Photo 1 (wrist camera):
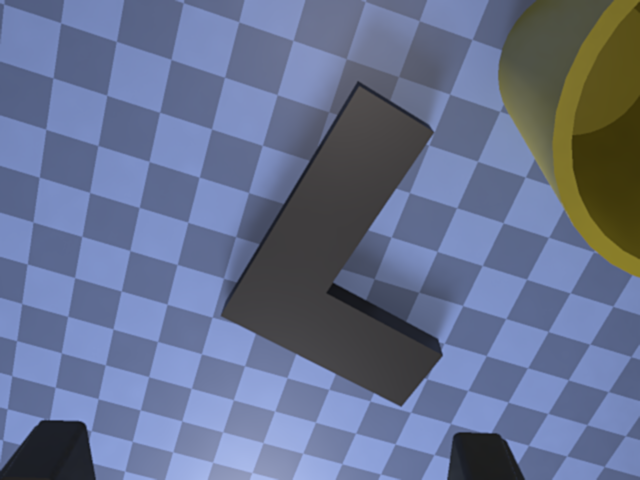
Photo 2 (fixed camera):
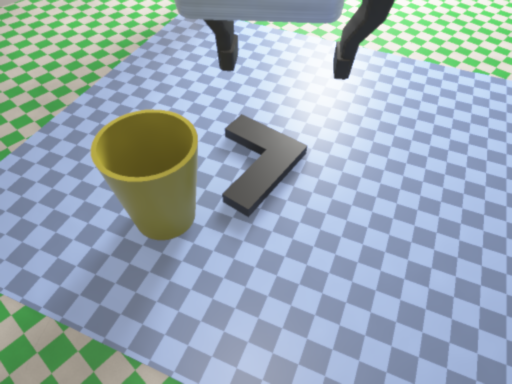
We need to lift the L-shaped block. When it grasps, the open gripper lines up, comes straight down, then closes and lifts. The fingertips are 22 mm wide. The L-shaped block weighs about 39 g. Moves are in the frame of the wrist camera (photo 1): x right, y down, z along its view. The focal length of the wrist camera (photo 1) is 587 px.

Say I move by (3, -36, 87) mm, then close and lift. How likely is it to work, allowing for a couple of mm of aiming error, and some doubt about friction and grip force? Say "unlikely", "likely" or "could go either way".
could go either way
